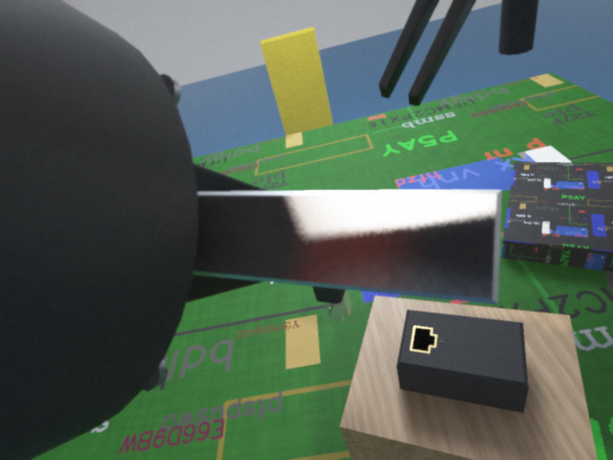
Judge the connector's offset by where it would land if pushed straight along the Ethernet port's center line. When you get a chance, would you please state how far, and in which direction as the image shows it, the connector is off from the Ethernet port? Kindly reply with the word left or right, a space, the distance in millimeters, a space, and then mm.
left 34.4 mm
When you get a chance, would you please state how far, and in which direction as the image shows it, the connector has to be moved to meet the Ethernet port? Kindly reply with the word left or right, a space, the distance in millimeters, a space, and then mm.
right 34.4 mm
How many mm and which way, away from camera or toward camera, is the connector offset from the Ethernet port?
12.8 mm away from the camera.
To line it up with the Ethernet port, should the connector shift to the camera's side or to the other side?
the camera's side
